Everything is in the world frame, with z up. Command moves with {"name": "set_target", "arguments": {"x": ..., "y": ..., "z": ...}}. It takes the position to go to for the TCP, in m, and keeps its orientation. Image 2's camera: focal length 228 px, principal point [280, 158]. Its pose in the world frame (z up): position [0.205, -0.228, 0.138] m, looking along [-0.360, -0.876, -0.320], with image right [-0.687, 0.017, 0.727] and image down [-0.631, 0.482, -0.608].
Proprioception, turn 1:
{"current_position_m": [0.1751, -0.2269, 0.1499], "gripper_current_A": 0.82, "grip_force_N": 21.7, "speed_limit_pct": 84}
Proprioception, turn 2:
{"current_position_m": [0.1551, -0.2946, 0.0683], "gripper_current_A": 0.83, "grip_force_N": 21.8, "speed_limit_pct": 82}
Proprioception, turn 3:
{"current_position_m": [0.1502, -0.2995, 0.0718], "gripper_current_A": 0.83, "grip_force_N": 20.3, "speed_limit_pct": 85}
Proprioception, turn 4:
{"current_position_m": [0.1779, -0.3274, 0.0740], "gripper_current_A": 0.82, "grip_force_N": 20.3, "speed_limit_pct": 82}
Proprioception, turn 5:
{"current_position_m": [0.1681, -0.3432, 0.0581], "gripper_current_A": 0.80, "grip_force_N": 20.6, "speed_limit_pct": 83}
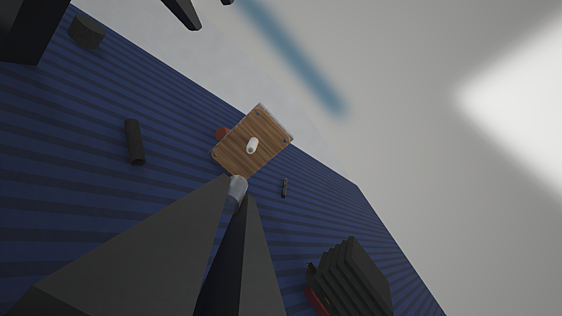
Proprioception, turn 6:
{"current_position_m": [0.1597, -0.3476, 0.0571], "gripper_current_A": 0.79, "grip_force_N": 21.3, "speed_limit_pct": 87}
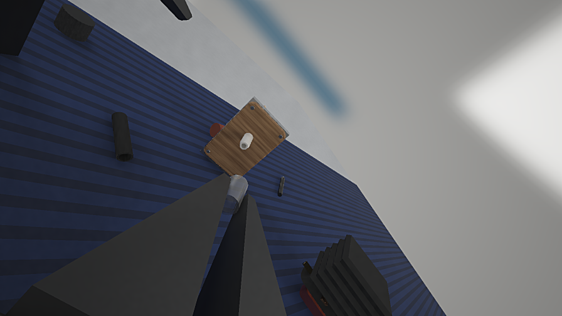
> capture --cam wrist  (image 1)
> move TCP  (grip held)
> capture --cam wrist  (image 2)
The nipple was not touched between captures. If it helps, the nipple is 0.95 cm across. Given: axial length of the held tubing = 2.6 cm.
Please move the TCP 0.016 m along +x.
{"name": "set_target", "arguments": {"x": 0.1757, "y": -0.3476, "z": 0.0571}}
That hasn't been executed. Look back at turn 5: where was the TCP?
[0.1681, -0.3432, 0.0581]
